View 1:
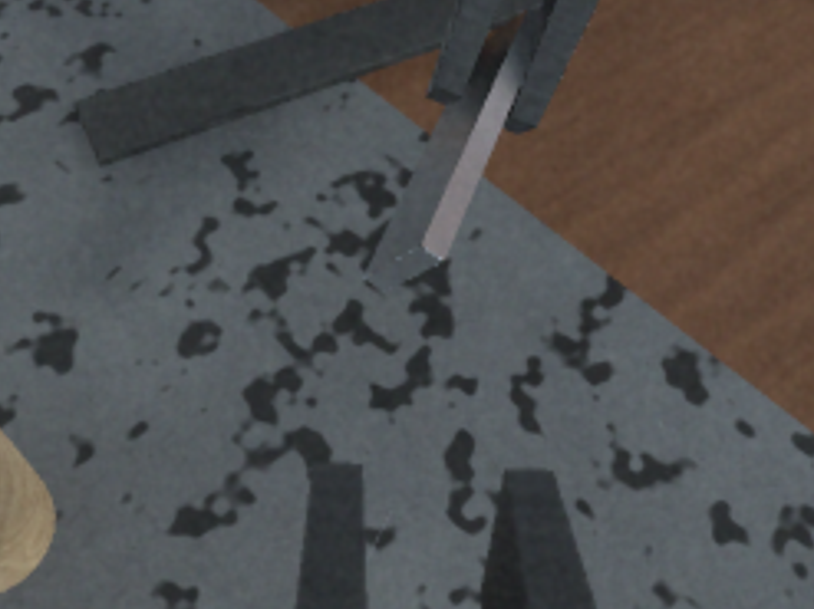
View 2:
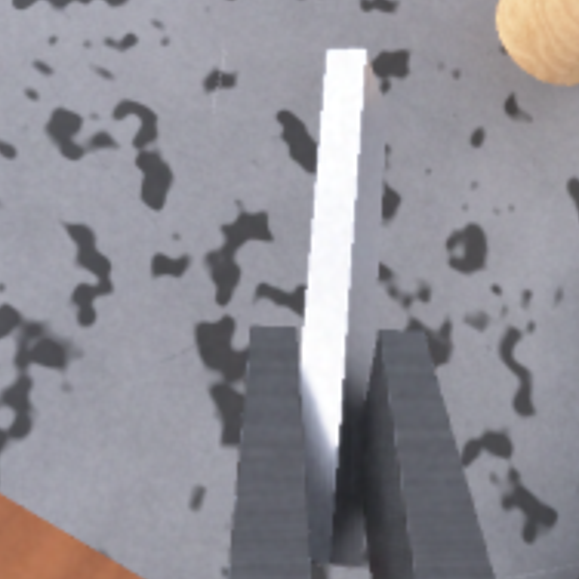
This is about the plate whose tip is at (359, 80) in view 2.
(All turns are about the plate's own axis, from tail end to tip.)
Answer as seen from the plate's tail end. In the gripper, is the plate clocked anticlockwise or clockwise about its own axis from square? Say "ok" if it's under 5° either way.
Anticlockwise

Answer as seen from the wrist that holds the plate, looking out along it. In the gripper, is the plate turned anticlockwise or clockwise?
Anticlockwise

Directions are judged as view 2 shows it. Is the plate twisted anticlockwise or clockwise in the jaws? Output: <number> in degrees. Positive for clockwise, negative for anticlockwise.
-18
